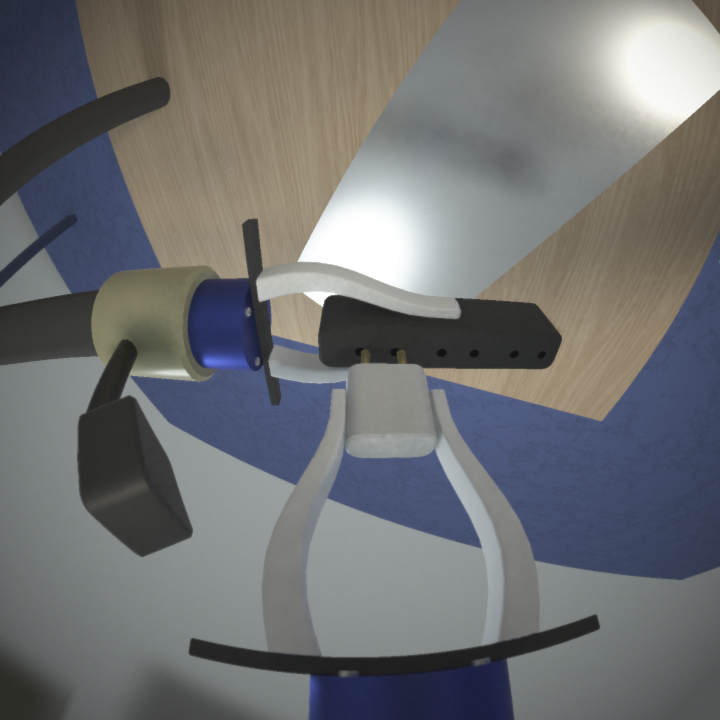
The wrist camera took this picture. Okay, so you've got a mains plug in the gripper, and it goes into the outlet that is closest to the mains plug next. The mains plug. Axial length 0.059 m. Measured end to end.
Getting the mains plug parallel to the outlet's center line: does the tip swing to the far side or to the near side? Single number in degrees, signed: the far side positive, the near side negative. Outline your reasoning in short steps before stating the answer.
If it were straight, the mains plug would be seen about 37° from end-on
It's seen about 43° from end-on
Its back end leans 43 - 37 = 6° to the far side, so its tip points to the near side
So: 6
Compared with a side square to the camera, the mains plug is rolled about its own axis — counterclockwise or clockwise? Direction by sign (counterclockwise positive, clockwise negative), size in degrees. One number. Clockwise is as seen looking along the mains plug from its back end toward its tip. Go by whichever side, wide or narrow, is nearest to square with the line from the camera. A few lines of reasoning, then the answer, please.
Across its tip, its midline runs from [361, 351] to [404, 352]
Square to the camera, that would run from [361, 354] to [405, 350]
So it's rolled about 8° clockwise
So: -8
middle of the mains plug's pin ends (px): [383, 352]
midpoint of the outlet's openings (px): [378, 351]
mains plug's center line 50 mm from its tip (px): [390, 430]
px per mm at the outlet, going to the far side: 1.5
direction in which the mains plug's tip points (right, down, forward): [-0.01, -0.69, 0.72]
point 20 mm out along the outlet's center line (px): [380, 376]
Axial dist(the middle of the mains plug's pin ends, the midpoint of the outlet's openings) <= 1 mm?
yes
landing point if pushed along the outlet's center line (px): [383, 351]
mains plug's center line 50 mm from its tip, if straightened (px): [390, 423]
